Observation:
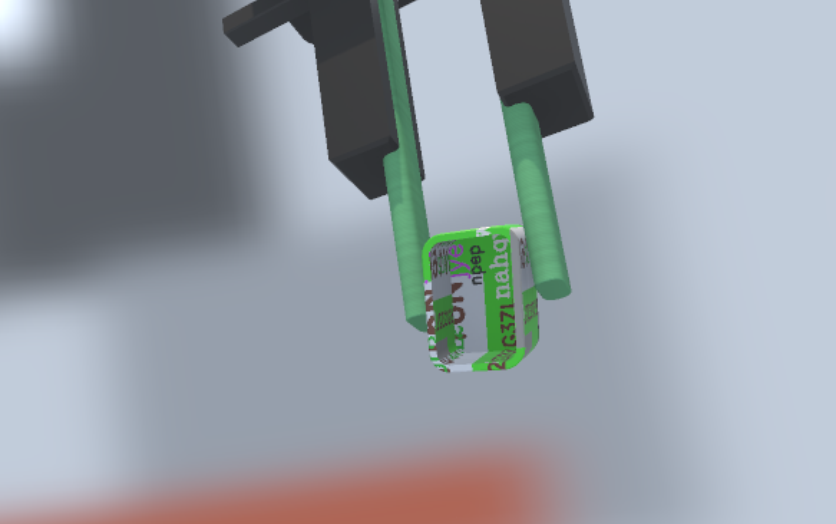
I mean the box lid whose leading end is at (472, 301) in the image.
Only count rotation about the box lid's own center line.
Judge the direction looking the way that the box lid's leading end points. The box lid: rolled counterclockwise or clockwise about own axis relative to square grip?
Counterclockwise
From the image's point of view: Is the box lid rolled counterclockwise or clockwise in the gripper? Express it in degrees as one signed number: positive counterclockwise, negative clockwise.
-10
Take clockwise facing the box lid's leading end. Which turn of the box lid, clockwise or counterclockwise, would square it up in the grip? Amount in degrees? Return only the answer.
Counterclockwise, 10 degrees
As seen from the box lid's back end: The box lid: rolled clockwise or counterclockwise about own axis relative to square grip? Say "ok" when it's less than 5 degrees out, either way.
Counterclockwise
